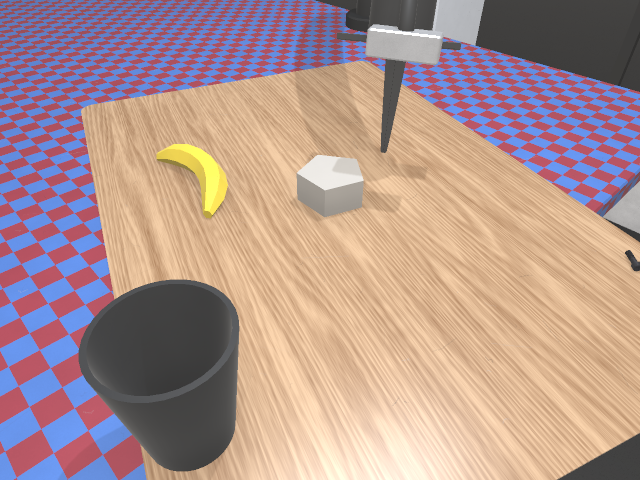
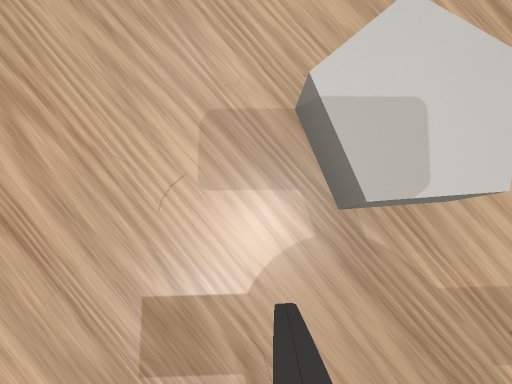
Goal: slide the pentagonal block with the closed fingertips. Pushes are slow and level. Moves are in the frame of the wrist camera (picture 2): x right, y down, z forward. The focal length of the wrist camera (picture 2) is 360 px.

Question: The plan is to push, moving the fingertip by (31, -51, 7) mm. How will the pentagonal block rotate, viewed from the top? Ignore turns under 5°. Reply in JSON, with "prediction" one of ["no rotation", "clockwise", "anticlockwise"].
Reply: {"prediction": "no rotation"}
